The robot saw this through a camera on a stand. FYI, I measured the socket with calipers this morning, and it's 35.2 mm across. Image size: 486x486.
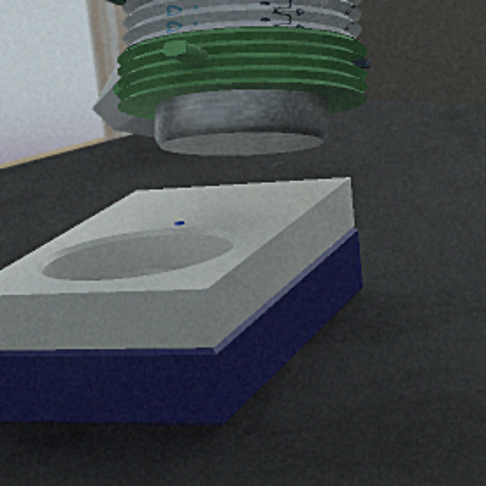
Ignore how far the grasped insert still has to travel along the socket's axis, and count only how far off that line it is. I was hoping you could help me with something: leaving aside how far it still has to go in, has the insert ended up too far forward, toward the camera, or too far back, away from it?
back

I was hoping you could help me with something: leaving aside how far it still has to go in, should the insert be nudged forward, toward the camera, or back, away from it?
forward

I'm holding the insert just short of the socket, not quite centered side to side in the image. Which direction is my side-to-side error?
Rightward.

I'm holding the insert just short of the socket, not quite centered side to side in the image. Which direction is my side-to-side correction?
Leftward.

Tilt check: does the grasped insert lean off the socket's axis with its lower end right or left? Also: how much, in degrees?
7 degrees left

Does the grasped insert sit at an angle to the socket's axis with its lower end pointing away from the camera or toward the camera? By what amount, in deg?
17 degrees toward

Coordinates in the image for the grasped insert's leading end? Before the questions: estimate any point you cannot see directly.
[241, 144]

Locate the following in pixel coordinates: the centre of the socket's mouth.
[136, 252]

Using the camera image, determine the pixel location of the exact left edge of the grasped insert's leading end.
[159, 146]

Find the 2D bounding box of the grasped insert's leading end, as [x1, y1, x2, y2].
[159, 132, 323, 155]

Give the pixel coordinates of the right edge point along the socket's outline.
[232, 239]

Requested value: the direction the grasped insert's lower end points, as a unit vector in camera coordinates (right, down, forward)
[0.01, 1.00, 0.05]

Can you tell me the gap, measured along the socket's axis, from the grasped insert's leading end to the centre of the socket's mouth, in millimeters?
14

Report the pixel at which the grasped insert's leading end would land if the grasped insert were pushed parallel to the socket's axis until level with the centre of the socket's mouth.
[249, 220]

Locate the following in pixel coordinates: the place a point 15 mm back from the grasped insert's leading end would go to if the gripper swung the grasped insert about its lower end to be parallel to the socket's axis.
[232, 63]

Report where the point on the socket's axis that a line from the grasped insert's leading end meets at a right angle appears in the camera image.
[126, 174]

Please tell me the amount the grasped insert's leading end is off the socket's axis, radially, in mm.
26

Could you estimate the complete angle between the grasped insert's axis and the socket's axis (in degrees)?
18
